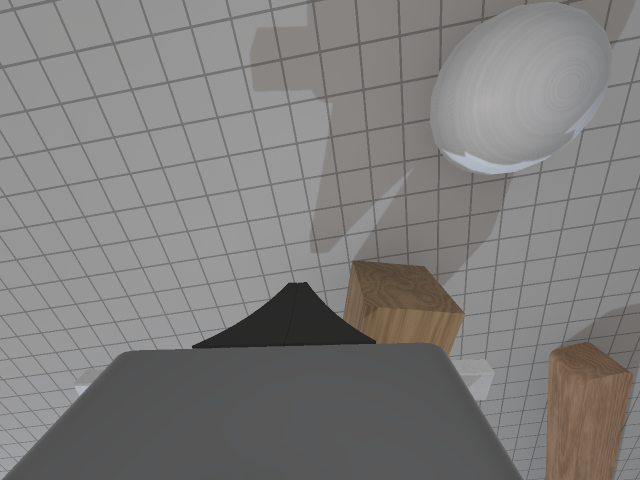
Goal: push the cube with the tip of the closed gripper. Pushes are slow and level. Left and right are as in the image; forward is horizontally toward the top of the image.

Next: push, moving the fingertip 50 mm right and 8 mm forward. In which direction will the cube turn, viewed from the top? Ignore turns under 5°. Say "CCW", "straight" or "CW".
CW

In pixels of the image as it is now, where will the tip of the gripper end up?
(391, 277)

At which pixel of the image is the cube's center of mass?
(391, 317)

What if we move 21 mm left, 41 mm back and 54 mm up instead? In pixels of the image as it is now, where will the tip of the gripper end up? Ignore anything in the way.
(239, 452)

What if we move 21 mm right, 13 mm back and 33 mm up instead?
(341, 357)
